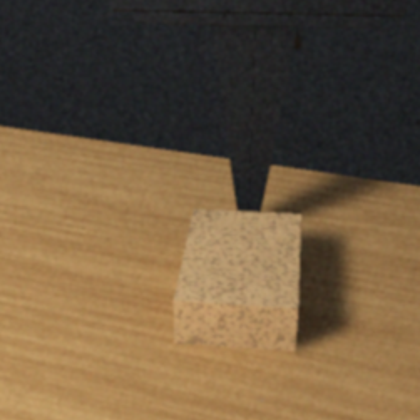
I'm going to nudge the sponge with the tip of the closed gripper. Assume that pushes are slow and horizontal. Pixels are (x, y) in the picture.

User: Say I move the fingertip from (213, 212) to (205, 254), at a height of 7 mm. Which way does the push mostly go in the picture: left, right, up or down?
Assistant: down

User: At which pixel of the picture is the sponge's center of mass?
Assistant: (240, 275)

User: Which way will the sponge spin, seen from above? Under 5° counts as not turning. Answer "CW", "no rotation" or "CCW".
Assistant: CCW
